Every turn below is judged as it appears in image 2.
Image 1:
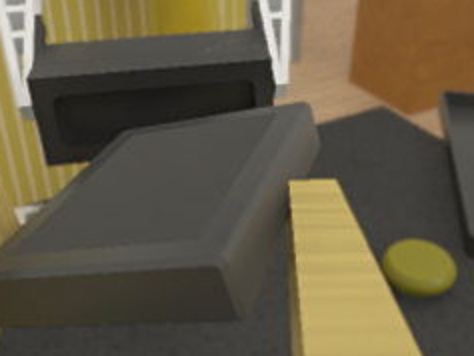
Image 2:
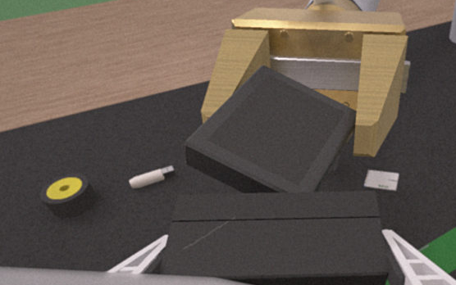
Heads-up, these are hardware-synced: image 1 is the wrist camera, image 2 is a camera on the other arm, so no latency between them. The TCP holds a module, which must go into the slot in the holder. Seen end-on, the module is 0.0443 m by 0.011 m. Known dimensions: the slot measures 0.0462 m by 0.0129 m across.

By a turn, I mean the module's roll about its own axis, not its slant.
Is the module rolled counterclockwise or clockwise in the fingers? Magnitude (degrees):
16° clockwise

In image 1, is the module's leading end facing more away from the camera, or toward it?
away

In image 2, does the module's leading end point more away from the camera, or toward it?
toward

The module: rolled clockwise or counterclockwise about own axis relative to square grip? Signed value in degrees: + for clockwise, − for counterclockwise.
16
